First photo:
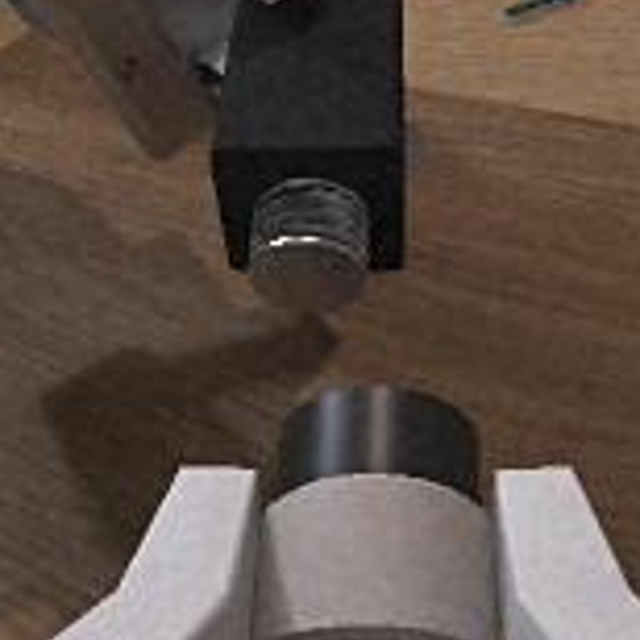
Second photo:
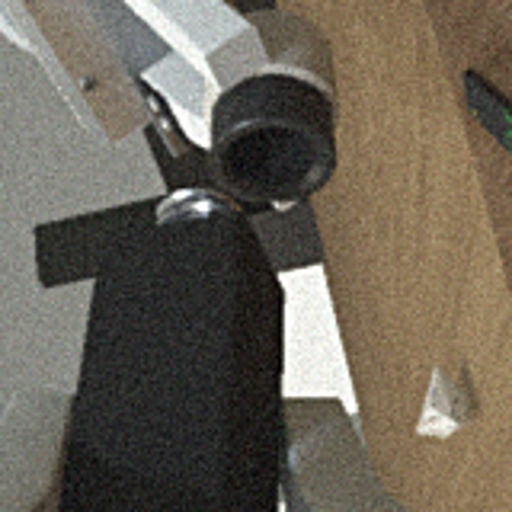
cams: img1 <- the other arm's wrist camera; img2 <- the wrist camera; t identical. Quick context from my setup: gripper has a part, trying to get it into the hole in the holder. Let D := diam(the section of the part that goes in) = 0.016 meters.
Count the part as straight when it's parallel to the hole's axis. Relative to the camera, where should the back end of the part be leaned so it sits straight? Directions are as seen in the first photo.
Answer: Away from the camera
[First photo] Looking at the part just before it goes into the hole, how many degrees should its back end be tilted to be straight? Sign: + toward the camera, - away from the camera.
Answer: -2°
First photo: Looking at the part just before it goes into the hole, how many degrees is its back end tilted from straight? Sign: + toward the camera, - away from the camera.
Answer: +2°
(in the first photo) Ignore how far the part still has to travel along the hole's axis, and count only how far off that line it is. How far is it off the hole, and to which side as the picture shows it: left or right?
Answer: 10.3 mm to the left
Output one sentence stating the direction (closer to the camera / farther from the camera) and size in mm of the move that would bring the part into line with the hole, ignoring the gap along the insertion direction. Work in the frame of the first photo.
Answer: Move it 10.5 mm farther from the camera.
